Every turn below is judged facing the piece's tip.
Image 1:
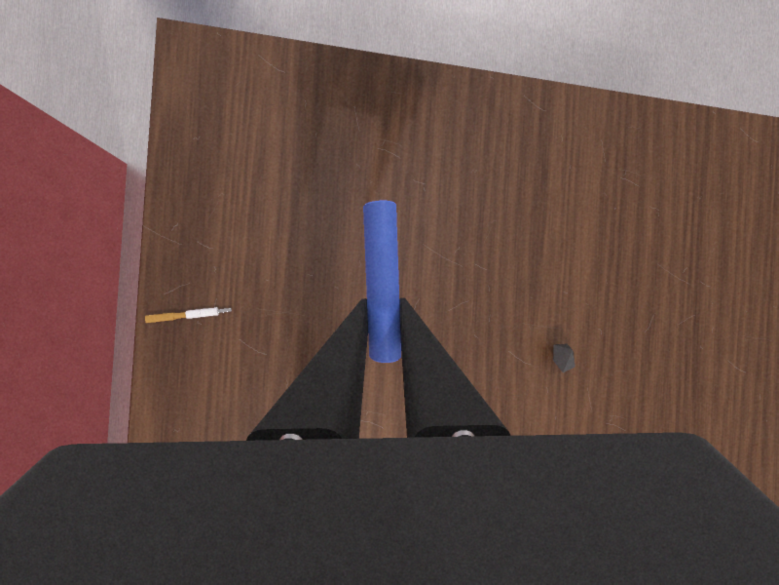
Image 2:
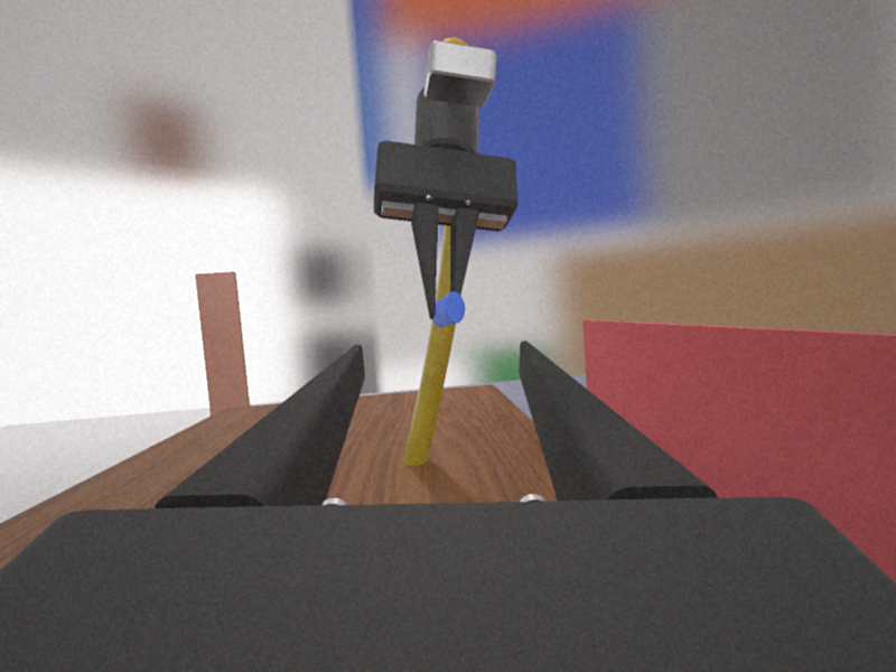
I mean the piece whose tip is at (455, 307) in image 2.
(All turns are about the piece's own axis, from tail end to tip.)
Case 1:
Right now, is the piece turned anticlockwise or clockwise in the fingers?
Anticlockwise
